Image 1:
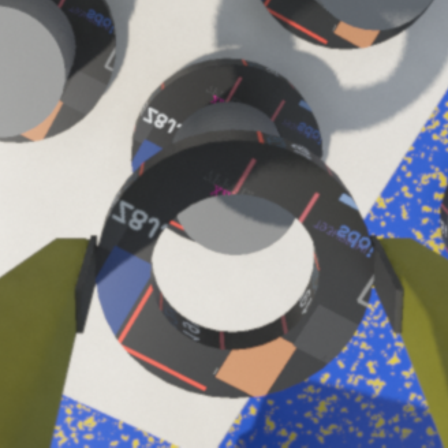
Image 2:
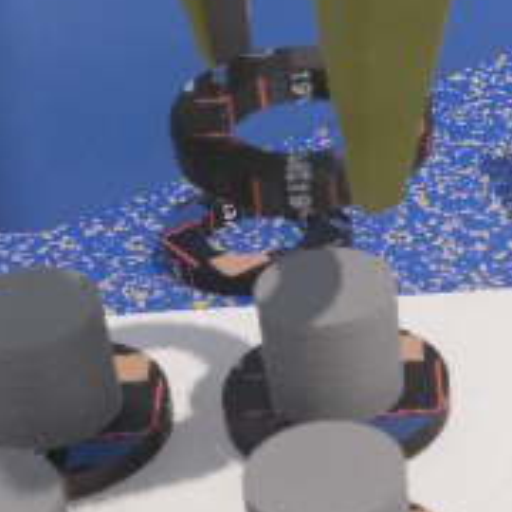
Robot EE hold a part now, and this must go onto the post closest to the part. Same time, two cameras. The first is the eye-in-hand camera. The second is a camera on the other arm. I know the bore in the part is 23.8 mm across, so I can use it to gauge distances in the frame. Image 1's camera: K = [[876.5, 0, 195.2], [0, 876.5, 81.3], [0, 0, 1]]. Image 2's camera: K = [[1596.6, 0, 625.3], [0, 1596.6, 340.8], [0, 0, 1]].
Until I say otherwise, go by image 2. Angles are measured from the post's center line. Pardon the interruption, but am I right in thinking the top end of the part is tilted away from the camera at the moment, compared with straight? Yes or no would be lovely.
No

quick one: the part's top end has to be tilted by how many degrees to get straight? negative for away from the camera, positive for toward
-3.7°

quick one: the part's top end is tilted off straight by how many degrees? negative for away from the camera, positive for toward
+3.7°

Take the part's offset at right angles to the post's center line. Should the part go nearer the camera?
No

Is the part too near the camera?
Yes

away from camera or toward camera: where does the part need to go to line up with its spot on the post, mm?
away from camera, 4.6 mm
